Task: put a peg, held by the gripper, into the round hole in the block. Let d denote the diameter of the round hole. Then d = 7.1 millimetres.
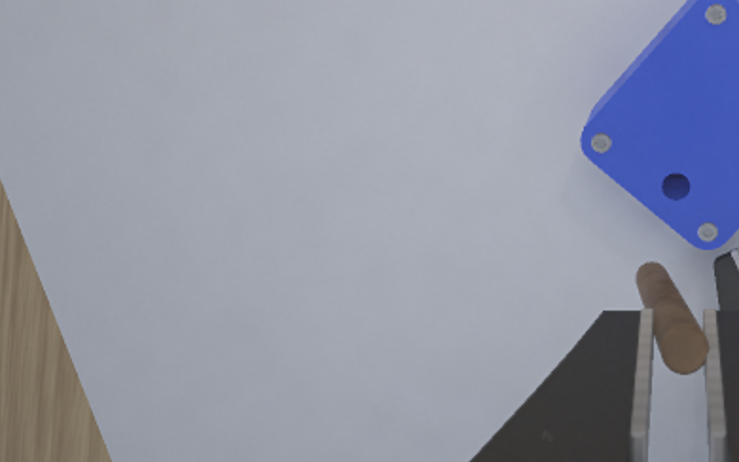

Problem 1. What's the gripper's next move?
Tilt the peg's tail end 6° left and 16° to the far side, pivoting on its leading end. Move the peg 5 mm right and 6 mm to the near side. Then guide it straight in.
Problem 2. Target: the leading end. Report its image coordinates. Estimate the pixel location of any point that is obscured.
(651, 277)
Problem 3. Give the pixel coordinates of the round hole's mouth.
(676, 186)
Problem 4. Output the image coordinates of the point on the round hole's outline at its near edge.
(676, 173)
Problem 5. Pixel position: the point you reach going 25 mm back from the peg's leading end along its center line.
(664, 304)
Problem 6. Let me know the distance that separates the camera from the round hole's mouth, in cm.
19.6 cm
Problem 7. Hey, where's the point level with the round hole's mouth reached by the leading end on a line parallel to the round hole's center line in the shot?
(656, 207)
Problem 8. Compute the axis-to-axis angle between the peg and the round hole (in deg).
17
